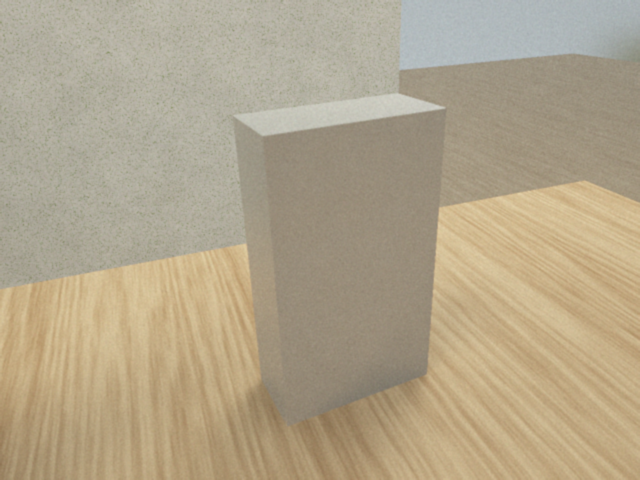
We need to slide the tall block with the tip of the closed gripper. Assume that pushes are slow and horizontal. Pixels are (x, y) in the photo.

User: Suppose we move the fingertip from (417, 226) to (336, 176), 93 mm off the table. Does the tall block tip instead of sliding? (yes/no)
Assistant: yes
